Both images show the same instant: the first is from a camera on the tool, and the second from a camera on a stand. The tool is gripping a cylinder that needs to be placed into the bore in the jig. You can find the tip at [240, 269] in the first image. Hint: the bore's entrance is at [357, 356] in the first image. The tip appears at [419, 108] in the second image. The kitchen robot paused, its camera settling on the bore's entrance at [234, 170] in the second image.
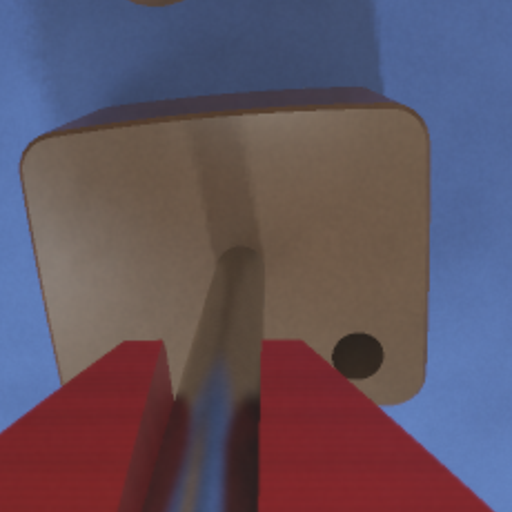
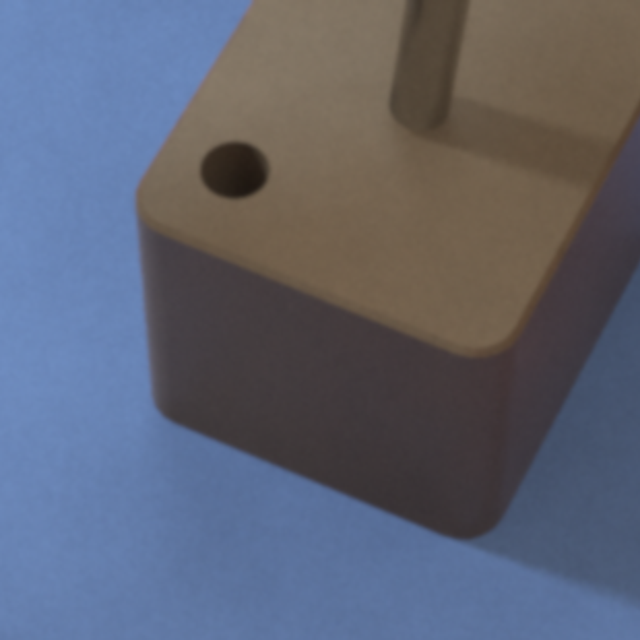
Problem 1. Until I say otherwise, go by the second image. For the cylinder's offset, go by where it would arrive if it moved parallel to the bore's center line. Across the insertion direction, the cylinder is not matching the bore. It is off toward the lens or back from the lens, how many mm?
Back from the lens, 7.9 mm.

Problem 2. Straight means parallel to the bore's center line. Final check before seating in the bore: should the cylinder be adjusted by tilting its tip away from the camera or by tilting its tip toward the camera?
It should be adjusted by tilting its tip 2° toward the camera.

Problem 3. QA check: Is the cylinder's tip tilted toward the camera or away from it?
The tip is tilted 2° away from the camera.

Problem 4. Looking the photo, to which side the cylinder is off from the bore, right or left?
Right

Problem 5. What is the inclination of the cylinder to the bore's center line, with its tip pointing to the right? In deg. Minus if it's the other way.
-4

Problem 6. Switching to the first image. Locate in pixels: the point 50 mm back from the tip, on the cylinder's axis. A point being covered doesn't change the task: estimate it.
[215, 422]

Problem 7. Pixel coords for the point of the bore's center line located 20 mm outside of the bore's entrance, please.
[376, 425]

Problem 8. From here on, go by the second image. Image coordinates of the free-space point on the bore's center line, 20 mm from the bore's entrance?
[230, 51]

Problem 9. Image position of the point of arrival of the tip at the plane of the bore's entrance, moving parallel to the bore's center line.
[418, 111]

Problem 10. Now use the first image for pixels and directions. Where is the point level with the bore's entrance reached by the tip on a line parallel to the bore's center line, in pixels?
[240, 268]
